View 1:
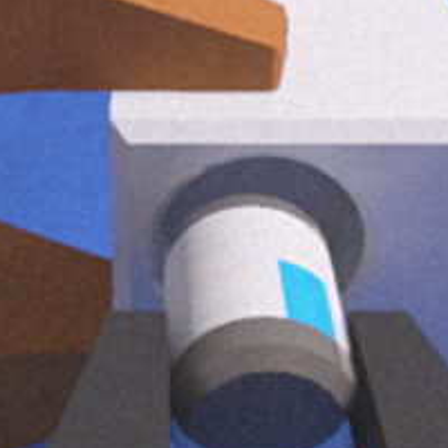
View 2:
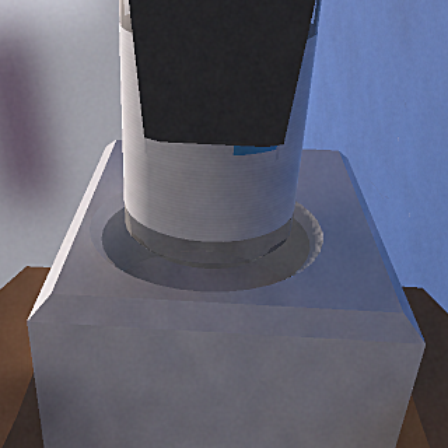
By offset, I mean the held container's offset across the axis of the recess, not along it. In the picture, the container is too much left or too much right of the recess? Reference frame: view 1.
Too much left
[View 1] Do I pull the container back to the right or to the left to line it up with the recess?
right
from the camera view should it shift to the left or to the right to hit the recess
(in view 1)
to the right
